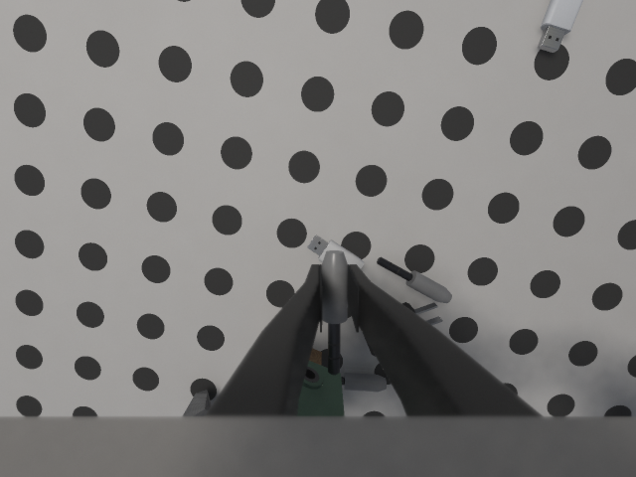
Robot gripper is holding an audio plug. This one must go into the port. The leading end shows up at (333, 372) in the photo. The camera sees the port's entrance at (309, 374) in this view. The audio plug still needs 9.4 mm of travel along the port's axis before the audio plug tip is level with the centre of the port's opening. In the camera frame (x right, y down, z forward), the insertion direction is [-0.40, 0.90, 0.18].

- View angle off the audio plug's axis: 56.6°
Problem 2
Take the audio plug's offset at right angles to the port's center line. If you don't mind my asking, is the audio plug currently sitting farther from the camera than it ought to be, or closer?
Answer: closer
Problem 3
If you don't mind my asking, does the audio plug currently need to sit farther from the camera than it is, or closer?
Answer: farther
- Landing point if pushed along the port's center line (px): (326, 386)
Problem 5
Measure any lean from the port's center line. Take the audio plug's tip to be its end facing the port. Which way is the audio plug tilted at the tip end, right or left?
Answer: Right
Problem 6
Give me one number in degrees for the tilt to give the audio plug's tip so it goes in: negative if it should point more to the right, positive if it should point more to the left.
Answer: +23.6°
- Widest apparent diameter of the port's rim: 13 px
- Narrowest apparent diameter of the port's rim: 8 px
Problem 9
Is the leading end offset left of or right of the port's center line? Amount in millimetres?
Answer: 11.0 mm right
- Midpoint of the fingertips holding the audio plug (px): (334, 281)
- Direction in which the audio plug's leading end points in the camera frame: [0.00, 0.99, 0.14]
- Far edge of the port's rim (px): (311, 370)
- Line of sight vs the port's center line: 55.6°
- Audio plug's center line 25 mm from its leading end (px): (334, 327)
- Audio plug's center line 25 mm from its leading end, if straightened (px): (354, 332)
